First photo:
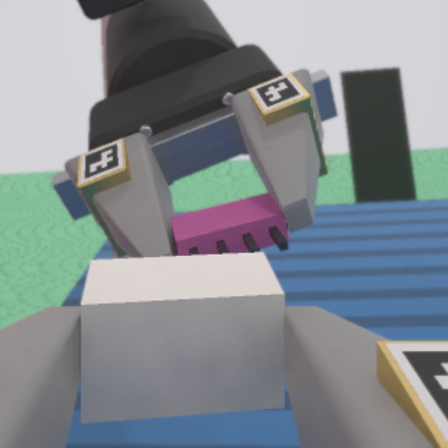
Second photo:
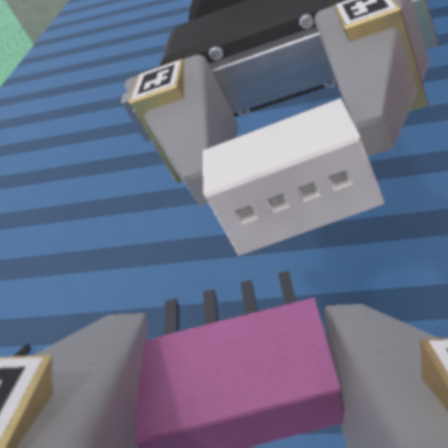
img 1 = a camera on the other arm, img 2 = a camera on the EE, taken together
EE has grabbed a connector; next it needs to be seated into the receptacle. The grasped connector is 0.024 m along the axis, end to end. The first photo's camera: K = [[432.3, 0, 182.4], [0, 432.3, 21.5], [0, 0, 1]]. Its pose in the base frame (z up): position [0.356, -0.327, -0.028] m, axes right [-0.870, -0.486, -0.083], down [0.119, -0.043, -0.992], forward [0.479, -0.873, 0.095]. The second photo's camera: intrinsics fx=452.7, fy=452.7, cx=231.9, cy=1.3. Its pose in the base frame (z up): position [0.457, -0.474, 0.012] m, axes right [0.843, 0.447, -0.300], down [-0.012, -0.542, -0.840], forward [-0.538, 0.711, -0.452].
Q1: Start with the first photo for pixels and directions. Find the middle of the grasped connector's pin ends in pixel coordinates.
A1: (242, 257)
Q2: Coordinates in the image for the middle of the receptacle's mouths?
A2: (180, 297)
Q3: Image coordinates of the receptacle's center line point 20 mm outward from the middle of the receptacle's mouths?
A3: (174, 251)
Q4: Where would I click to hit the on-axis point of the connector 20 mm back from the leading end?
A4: (225, 223)
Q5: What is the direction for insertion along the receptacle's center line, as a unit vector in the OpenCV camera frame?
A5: [0.08, 0.00, -1.00]
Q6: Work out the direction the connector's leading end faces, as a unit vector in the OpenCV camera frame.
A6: [0.13, -0.01, -0.99]
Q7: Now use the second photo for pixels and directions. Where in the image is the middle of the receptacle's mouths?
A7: (293, 197)
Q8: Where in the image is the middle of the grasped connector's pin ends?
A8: (228, 289)
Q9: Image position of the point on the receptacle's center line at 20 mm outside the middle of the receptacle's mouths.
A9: (312, 274)
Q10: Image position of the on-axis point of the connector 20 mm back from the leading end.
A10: (240, 401)
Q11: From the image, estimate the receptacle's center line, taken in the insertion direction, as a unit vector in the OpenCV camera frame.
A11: [-0.06, -0.36, 0.93]
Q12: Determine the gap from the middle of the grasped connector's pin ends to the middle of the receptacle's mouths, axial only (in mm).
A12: 16.5 mm
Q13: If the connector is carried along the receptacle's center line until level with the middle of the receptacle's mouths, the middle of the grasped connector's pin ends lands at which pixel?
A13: (224, 225)
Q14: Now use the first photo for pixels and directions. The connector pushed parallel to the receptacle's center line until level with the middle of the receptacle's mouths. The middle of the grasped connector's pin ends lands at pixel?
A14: (257, 296)
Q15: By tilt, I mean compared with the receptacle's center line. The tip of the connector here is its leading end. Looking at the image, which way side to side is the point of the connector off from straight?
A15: Right
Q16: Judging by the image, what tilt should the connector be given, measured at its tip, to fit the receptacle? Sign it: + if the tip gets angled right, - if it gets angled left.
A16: -3°
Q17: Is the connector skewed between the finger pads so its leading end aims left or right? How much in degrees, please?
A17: right, 5°
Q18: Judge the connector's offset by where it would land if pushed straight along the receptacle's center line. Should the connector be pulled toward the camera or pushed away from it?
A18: pulled
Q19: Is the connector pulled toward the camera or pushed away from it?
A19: pushed
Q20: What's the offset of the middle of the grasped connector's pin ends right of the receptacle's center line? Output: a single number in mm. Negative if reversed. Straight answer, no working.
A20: 17.3
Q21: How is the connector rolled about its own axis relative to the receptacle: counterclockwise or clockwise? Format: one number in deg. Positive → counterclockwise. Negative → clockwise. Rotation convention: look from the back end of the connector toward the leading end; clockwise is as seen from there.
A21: -11
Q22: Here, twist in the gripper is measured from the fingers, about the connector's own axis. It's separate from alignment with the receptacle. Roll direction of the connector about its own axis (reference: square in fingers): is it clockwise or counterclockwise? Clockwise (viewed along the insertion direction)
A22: counterclockwise
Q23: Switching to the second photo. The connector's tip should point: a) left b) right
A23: b
